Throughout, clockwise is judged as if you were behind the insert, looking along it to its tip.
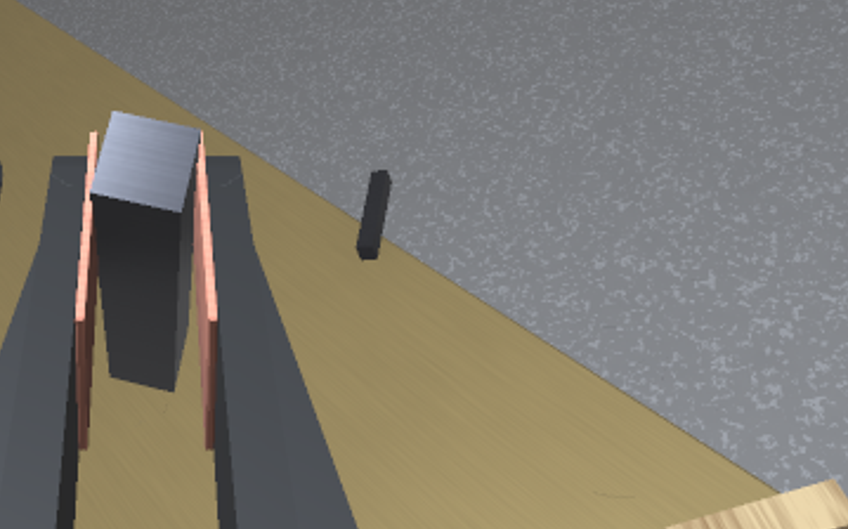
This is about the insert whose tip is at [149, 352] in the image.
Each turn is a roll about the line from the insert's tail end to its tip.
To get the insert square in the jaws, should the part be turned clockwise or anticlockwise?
Anticlockwise
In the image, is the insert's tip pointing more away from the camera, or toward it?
Away
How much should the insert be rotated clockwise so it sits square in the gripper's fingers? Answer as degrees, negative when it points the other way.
-14
